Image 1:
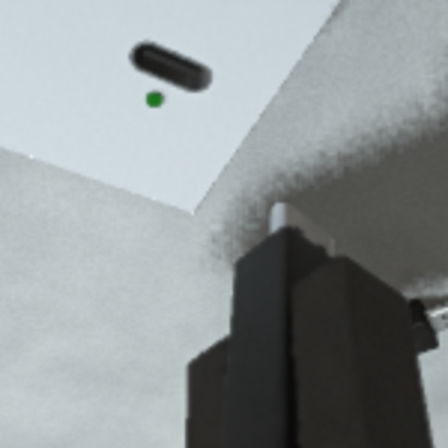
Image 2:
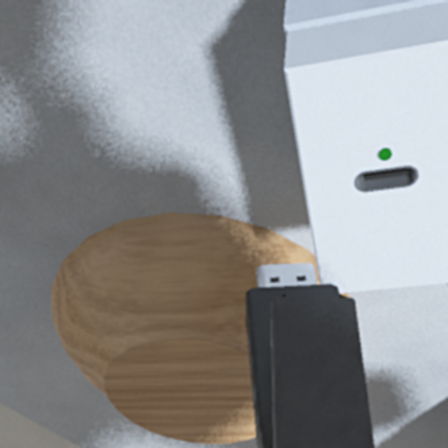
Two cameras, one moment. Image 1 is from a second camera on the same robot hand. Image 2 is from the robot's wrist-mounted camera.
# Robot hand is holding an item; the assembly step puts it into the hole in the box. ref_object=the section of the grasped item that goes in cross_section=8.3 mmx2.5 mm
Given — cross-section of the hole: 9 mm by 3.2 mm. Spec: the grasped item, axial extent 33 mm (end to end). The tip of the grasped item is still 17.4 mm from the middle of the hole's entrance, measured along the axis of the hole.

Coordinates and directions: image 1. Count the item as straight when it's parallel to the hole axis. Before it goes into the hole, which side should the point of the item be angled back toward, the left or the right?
It should be angled back toward the left.
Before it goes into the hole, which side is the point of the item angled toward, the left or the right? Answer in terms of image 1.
It's angled toward the right.
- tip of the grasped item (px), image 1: (302, 225)
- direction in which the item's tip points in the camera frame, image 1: [0.07, -0.81, 0.59]
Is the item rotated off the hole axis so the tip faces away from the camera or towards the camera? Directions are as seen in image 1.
away
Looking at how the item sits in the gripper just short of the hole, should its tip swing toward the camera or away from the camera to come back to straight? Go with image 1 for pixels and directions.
Its tip should swing 5° toward the camera.
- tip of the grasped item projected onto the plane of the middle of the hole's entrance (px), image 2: (290, 190)
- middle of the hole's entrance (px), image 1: (171, 67)
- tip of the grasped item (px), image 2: (285, 269)
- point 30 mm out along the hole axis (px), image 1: (185, 277)
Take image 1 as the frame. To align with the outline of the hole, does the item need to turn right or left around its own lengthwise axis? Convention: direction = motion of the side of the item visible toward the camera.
left
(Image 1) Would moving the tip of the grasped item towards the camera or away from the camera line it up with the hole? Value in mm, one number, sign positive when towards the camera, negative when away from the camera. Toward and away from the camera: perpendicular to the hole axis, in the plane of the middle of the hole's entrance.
8.7
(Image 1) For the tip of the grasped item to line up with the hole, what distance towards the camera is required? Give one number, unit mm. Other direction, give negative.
8.7
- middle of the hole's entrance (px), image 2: (386, 179)
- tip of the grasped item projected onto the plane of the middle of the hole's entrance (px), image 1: (283, 117)
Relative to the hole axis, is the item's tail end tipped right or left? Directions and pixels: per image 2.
right
